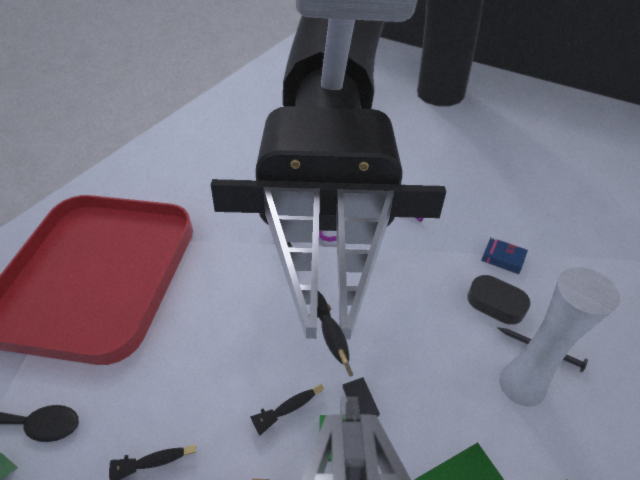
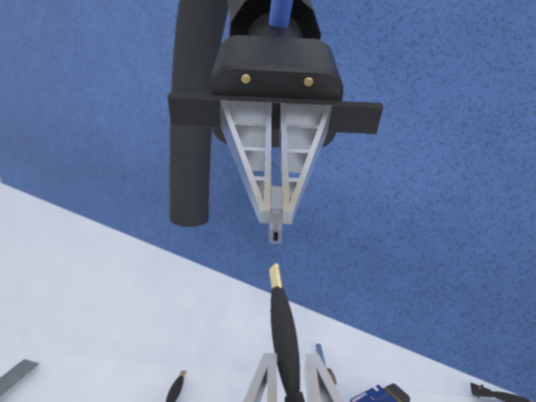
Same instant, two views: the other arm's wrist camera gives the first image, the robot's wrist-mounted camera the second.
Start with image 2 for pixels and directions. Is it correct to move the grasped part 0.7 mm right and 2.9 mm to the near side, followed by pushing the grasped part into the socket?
No. That move goes the wrong way. Swing the grasped part's rear end 8° left and 7° to the near side, pivoting on its leading end. Turn it 22° counterclockwise, as seen from its rear end. Move the grasped part 0.7 mm right and 2.9 mm to the far side. Then guide it straight in.
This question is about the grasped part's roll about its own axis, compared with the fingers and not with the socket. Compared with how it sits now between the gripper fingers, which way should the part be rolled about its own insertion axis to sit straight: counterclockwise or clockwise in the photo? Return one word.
counterclockwise
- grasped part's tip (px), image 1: x=348, y=369
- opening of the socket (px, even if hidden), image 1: x=348, y=409
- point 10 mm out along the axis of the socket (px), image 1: x=346, y=387
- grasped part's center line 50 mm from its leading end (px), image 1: x=323, y=313
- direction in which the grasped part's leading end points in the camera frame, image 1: [0.15, 0.20, -0.97]
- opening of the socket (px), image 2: x=275, y=236
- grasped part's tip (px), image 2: x=273, y=266
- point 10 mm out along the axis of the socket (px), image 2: x=275, y=258
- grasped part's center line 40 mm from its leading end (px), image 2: x=292, y=388
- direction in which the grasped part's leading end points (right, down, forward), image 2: [-0.13, -0.82, 0.56]
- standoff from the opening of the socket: 15.4 mm
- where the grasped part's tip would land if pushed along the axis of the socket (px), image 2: x=274, y=232
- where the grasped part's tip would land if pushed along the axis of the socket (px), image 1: x=351, y=401
